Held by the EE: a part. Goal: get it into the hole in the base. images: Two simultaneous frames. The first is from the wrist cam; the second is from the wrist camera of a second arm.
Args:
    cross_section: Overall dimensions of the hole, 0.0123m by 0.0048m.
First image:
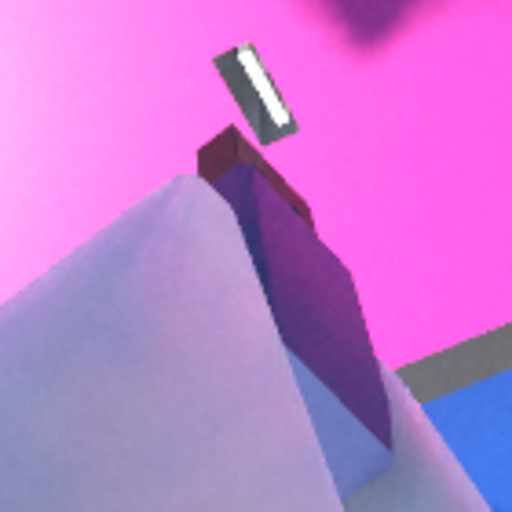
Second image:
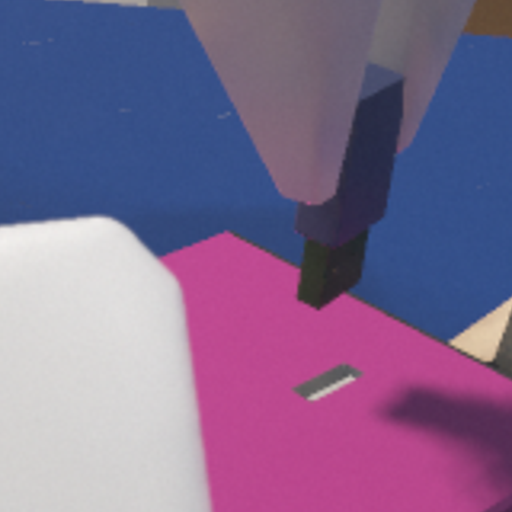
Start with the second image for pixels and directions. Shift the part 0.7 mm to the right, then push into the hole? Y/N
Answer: No. Swing the part's tail end 6° to the left, pivoting on its tip. Twist it 12° clockwise, as seen from its tail end. Then make that move, and guide it straight in.
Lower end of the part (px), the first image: [254, 179]
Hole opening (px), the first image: [256, 95]
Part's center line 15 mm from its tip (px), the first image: [268, 262]
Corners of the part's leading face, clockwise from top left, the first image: [194, 150], [232, 121], [311, 207], [275, 235]
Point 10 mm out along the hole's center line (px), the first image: [258, 142]
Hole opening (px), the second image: [328, 381]
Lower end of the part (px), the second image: [328, 291]
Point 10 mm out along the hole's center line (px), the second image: [330, 327]
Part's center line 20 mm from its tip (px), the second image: [347, 178]
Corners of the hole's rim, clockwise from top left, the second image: [289, 389], [344, 362], [365, 374], [310, 401]
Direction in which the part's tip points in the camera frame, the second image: [-0.17, 0.88, 0.43]
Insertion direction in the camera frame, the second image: [-0.07, 0.91, 0.42]
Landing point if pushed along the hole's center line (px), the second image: [323, 380]
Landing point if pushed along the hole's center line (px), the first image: [251, 99]
